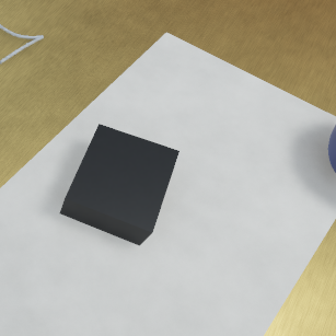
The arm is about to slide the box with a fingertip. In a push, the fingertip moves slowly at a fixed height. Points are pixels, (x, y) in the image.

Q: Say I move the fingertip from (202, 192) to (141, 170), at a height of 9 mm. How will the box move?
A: It slides, and turns counterclockwise by about 15° (seen from above).
